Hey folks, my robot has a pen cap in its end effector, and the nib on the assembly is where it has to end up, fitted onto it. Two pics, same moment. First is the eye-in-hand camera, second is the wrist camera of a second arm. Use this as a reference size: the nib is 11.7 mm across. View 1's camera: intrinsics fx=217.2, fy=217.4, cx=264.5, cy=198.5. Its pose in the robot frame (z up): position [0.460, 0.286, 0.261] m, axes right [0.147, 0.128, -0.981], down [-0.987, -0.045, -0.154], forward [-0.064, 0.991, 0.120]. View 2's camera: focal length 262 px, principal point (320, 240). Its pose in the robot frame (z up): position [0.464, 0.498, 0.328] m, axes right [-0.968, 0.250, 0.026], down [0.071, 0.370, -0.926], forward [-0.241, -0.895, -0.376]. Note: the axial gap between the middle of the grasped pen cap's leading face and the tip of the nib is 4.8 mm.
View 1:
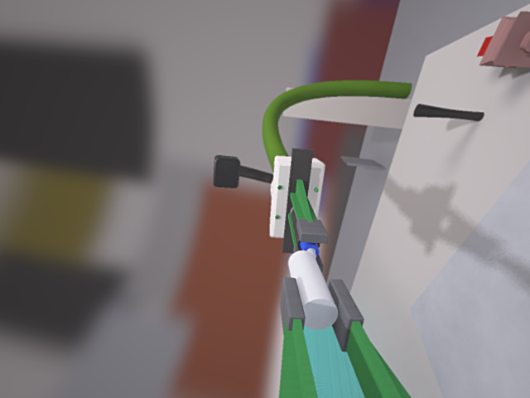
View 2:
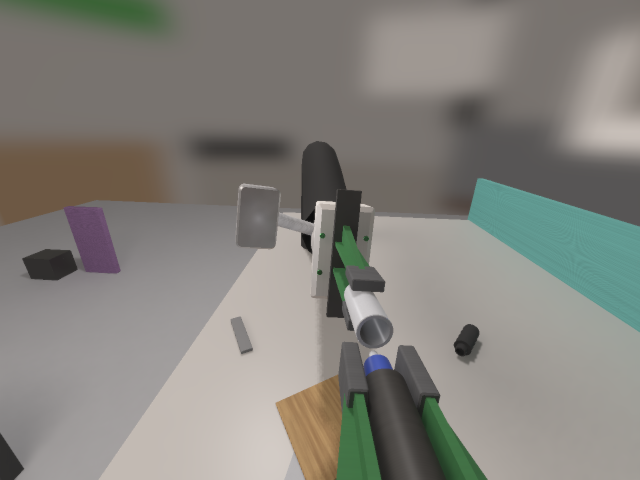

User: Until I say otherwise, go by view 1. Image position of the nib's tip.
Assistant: (312, 257)
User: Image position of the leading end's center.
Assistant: (301, 262)
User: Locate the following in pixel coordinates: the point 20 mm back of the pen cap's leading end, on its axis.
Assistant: (309, 284)
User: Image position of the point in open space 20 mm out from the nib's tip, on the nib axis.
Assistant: (319, 278)
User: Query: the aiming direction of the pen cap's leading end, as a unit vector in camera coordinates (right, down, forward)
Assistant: [-0.02, -0.28, 0.96]
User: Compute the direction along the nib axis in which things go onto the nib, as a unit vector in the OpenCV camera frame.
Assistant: [0.04, -0.30, 0.95]
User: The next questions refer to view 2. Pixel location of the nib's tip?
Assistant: (373, 354)
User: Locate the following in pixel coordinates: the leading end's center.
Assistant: (374, 332)
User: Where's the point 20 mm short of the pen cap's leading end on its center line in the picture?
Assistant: (365, 310)
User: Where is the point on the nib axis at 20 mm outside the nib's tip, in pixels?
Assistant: (365, 326)
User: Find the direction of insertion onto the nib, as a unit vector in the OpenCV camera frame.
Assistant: [0.01, 0.26, -0.97]
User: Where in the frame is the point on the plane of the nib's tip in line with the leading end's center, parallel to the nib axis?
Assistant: (377, 339)
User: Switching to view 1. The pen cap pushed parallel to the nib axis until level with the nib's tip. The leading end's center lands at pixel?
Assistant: (301, 258)
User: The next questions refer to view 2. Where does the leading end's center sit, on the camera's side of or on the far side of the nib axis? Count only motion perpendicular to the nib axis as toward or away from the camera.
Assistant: camera's side
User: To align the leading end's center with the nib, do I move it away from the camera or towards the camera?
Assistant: away
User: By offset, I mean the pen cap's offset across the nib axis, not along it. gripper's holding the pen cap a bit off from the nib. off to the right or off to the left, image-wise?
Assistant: to the right
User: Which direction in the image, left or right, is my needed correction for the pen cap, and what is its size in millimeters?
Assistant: Left, 3.5 mm
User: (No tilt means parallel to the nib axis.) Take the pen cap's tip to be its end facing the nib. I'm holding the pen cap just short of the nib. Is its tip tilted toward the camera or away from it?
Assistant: Toward the camera.
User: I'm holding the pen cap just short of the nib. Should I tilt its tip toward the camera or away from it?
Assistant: Away from the camera.
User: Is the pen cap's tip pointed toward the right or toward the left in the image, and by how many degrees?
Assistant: Toward the right, 2.6°
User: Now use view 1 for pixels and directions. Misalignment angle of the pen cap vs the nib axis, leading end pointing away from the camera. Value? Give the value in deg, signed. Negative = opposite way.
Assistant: 0.4
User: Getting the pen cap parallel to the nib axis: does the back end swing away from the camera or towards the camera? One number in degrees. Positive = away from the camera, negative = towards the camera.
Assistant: 0.4
